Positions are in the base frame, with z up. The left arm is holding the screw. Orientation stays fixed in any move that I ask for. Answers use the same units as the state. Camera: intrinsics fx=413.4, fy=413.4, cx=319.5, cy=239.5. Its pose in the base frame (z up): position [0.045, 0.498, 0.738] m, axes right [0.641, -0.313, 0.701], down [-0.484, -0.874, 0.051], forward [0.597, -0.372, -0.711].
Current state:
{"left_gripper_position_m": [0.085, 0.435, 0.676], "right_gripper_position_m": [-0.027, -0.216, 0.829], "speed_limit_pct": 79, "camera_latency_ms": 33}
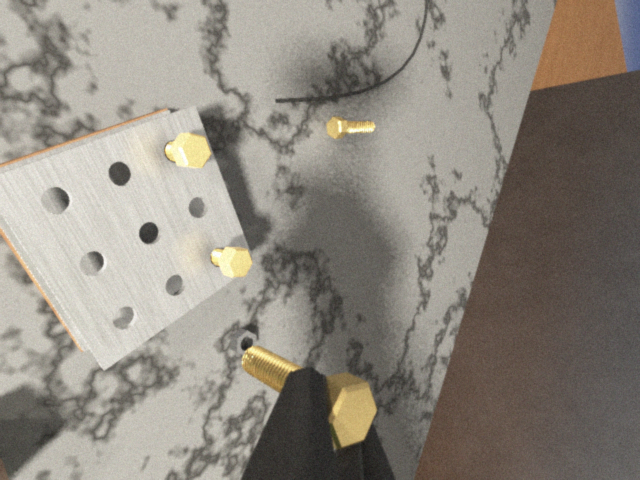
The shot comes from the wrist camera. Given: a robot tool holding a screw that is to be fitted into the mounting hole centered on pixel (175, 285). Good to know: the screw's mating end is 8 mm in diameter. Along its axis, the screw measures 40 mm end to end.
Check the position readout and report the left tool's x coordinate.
0.085
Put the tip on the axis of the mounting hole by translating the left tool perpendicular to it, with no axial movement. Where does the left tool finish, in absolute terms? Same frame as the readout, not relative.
[0.102, 0.429, 0.675]
